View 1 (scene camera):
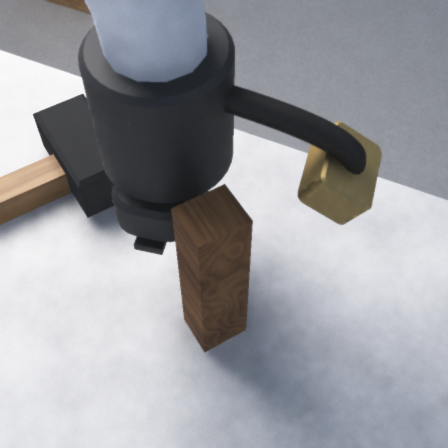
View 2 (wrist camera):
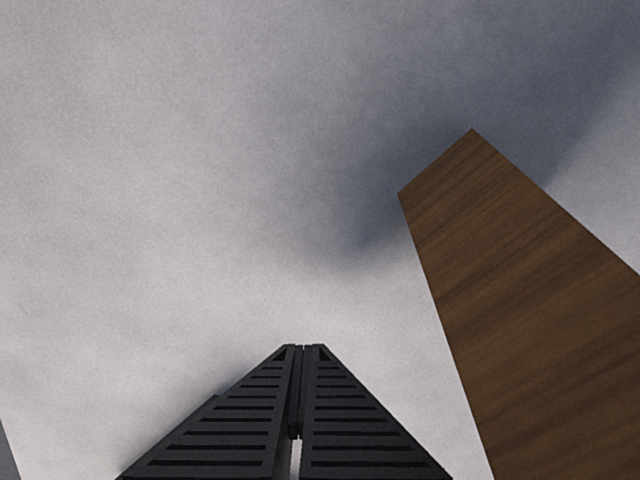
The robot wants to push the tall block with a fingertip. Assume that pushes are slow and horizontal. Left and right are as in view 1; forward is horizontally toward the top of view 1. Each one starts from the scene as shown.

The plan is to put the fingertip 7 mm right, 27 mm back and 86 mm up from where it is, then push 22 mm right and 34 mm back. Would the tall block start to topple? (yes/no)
yes

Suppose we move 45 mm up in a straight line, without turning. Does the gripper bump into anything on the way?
No
